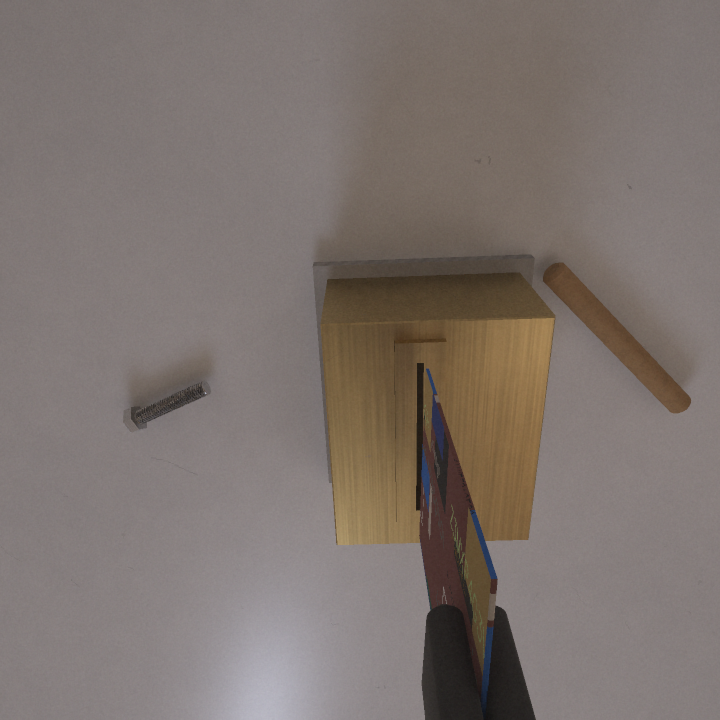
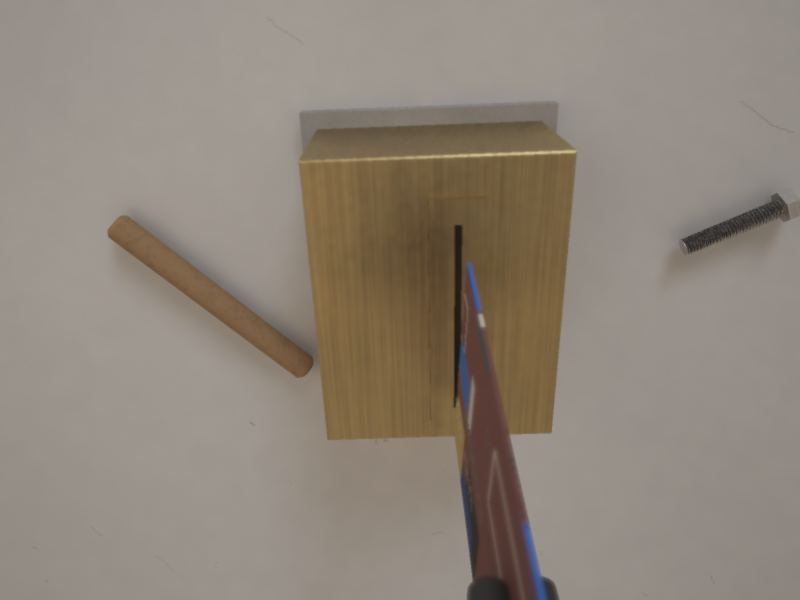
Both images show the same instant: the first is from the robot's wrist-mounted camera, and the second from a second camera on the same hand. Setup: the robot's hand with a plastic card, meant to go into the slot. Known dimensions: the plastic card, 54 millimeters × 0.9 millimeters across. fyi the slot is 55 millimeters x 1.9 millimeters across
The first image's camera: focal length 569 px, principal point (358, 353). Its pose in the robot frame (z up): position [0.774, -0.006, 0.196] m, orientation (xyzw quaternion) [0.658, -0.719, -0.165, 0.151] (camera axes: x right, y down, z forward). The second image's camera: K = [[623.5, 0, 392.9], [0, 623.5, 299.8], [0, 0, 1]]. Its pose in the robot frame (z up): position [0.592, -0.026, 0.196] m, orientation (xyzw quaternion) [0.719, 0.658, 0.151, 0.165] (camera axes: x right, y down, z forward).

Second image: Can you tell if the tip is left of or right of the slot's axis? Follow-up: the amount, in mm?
0.6 mm left
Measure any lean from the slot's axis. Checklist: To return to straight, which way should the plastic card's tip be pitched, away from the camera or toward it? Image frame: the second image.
The tip should be pitched 8.1° away from the camera.
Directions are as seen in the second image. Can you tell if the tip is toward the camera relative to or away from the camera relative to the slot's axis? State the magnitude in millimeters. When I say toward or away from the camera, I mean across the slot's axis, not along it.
3.0 mm away
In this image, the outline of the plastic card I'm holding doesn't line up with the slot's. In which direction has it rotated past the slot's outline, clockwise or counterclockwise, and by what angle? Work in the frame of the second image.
Clockwise, 2.1°.
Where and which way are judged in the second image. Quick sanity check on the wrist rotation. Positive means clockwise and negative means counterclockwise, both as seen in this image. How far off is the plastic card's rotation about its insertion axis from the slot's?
2.1°
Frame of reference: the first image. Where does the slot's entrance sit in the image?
(419, 441)
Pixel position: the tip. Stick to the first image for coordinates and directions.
(423, 455)
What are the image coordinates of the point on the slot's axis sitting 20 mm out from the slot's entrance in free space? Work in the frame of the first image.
(426, 482)
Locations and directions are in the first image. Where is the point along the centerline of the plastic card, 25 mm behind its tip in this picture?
(433, 503)
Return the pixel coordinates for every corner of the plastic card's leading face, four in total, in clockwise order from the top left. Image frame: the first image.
(425, 372), (428, 372), (422, 531), (419, 531)
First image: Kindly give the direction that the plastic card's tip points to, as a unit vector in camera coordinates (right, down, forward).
[0.01, -0.30, 0.95]
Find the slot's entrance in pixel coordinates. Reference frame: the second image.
(457, 322)
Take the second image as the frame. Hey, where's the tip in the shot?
(461, 354)
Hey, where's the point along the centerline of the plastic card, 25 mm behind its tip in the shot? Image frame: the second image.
(473, 426)
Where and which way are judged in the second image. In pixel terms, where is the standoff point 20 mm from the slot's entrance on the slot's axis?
(465, 362)
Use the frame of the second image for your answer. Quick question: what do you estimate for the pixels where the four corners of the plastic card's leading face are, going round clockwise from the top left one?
(466, 267), (470, 267), (457, 427), (454, 427)
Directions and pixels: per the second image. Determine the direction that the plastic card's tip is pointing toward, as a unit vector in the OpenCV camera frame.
[-0.01, -0.56, 0.83]
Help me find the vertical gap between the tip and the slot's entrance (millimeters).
11.5
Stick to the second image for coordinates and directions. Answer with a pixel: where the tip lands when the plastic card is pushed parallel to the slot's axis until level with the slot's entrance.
(457, 332)
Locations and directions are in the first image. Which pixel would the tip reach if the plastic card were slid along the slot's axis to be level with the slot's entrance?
(419, 433)
